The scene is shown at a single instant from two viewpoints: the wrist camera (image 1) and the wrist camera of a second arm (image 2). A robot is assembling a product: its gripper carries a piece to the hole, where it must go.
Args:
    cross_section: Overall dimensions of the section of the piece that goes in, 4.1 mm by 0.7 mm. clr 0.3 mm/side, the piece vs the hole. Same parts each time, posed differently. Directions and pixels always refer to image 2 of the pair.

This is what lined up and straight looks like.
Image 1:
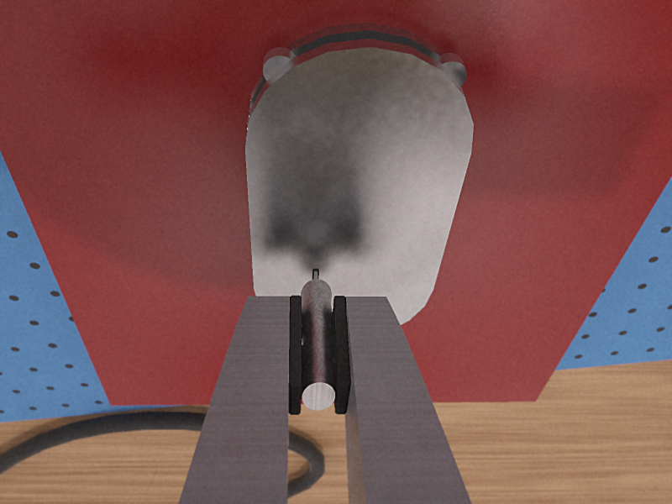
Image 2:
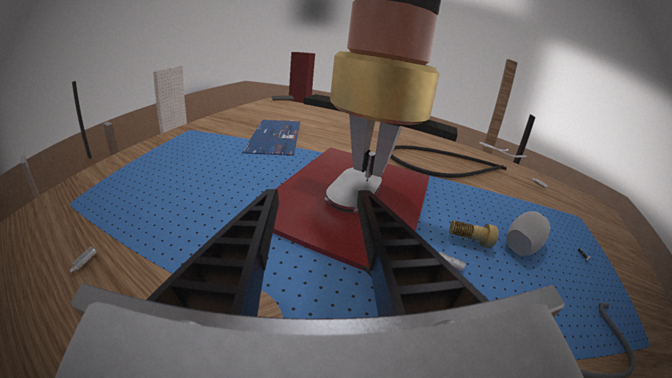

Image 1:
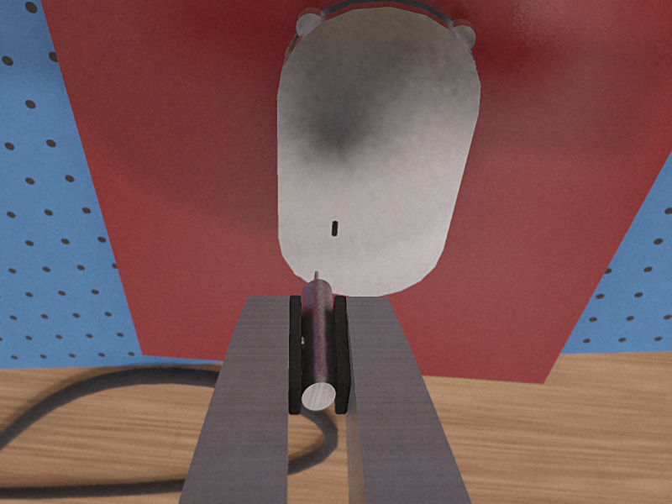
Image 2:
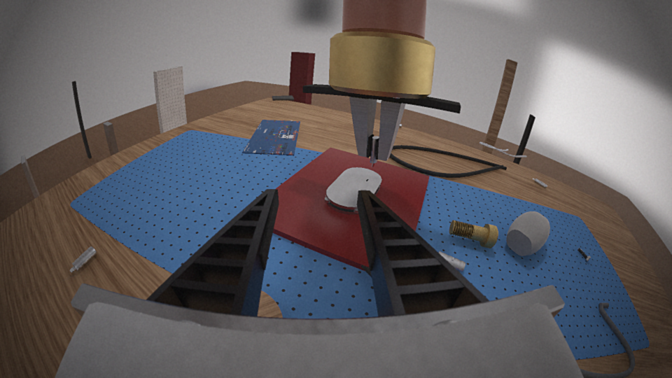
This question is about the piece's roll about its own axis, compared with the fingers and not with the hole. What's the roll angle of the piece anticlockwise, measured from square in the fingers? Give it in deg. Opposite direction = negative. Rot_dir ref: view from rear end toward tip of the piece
-6

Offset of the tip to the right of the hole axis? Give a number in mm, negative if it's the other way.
+3

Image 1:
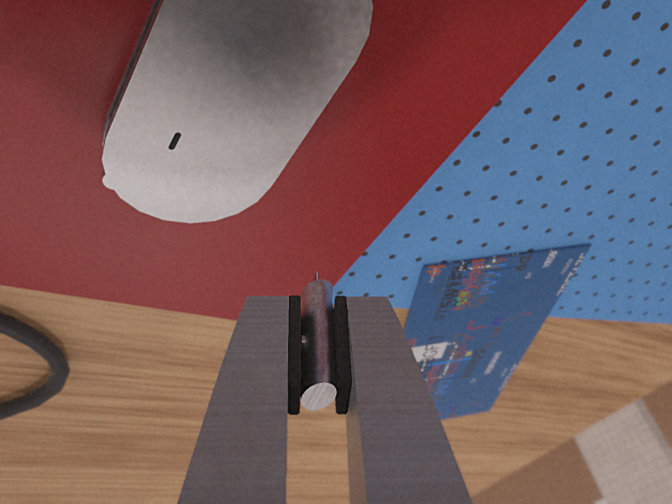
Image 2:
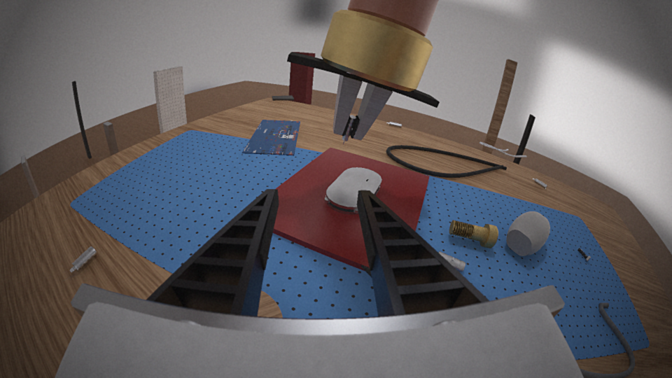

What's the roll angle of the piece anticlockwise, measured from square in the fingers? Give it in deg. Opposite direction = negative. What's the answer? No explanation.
-14

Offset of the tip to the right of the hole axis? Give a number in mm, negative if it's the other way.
-25

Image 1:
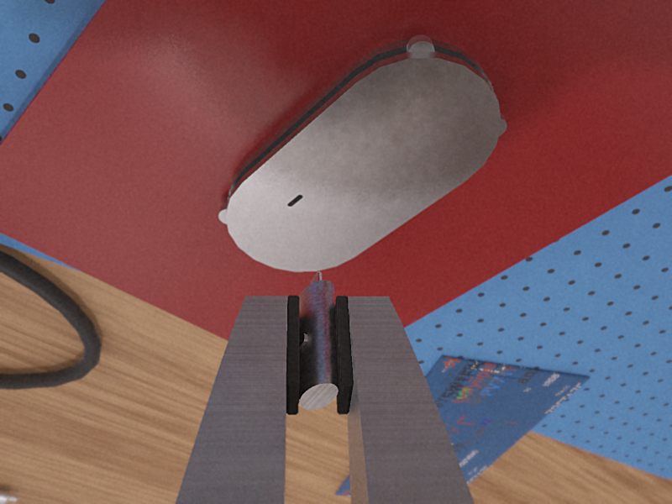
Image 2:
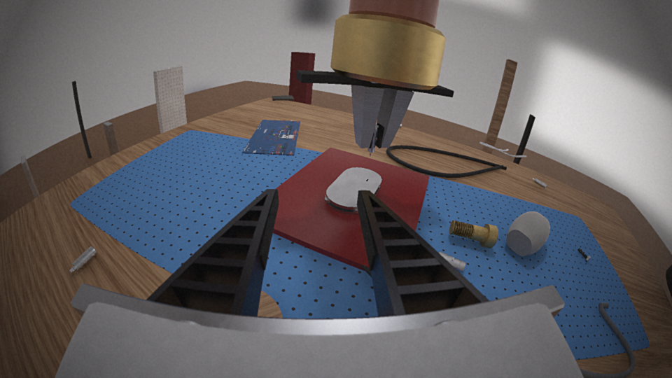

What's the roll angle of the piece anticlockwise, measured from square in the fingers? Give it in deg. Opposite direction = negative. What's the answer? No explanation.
-24

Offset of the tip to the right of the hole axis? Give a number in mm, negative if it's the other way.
-1
